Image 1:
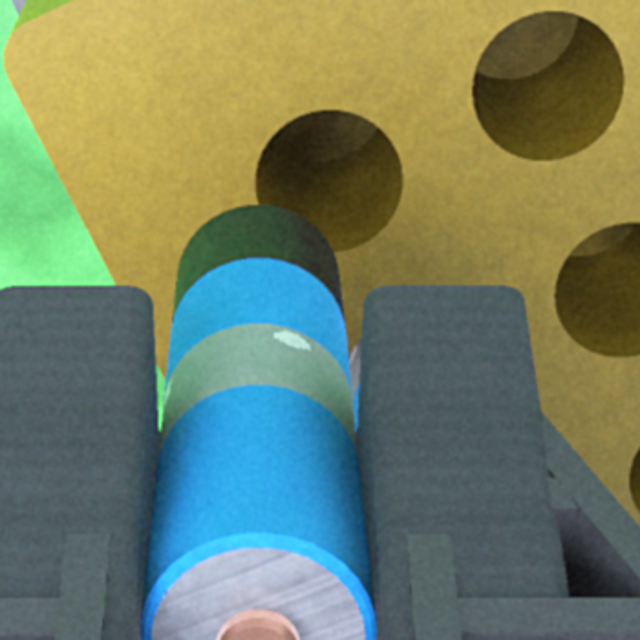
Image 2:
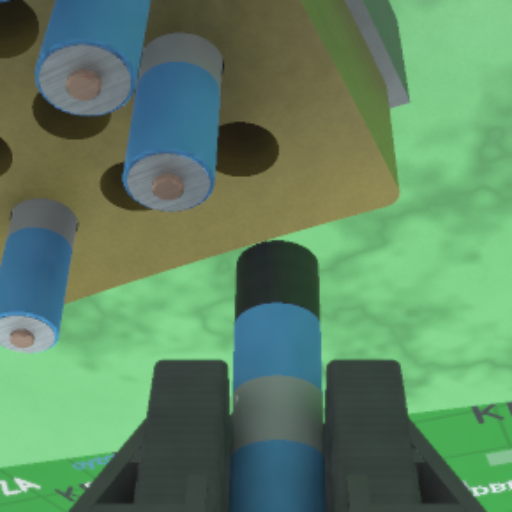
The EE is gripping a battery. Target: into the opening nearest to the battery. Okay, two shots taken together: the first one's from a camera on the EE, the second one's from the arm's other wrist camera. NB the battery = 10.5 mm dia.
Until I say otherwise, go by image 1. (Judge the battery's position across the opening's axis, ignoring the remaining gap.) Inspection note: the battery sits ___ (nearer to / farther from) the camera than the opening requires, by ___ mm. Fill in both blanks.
Nearer to, 0.6 mm
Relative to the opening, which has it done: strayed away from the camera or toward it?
toward
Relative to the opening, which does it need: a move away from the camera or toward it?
away
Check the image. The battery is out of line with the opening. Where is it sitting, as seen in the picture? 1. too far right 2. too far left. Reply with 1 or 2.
2
